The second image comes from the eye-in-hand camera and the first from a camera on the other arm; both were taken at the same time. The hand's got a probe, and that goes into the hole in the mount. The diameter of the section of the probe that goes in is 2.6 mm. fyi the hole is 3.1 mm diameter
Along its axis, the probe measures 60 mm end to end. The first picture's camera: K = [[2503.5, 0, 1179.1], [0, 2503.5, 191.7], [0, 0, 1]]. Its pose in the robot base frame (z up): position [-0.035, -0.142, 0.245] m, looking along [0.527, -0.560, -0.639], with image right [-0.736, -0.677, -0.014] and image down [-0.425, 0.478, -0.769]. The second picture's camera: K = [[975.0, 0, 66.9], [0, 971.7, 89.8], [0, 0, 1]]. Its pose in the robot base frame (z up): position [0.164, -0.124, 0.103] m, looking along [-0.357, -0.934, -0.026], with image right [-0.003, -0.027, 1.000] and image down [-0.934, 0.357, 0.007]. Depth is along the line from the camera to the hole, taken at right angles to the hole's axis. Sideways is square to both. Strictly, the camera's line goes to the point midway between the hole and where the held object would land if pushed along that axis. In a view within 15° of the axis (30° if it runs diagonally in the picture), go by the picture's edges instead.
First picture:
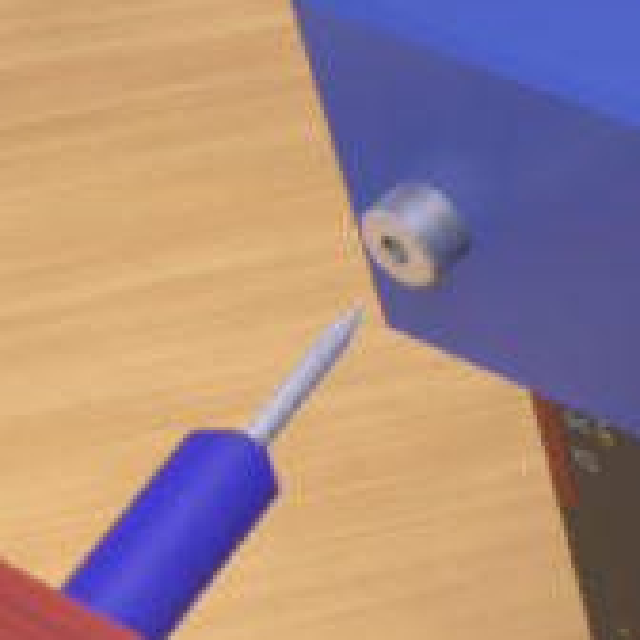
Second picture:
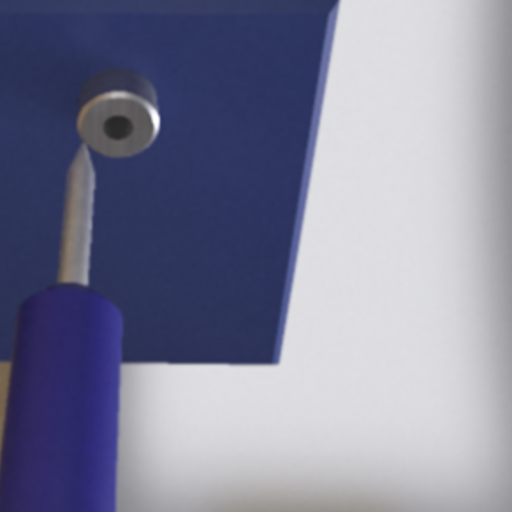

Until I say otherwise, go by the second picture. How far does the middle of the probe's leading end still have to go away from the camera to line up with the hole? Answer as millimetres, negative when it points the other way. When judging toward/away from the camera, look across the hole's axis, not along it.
1.0
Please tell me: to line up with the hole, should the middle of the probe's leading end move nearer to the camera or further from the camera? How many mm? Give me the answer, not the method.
1.0 mm further
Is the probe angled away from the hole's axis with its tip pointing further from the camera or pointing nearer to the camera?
nearer
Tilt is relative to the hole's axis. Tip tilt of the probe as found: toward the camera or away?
As found, the tip is tilted 11° toward the camera.
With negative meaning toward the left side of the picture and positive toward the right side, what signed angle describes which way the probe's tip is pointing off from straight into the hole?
+3°
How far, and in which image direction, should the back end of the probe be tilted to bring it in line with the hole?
3° to the right
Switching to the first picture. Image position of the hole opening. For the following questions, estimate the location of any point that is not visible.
(394, 250)
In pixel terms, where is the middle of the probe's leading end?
(361, 304)
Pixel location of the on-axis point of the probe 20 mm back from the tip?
(226, 473)
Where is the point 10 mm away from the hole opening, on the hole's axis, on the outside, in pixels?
(309, 319)
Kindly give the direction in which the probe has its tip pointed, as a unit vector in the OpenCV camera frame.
[0.31, -0.65, 0.70]
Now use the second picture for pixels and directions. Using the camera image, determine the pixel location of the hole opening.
(118, 127)
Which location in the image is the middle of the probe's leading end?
(83, 143)
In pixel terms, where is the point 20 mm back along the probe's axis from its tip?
(69, 325)
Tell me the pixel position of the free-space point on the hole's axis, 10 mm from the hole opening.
(119, 191)
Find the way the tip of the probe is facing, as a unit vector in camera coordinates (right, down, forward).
[0.07, -0.71, 0.70]
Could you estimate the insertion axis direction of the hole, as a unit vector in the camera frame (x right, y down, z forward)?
[0.03, -0.56, 0.83]
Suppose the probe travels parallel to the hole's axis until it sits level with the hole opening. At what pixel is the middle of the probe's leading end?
(83, 119)
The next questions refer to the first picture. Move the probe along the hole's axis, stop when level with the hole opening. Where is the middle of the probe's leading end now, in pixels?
(394, 276)
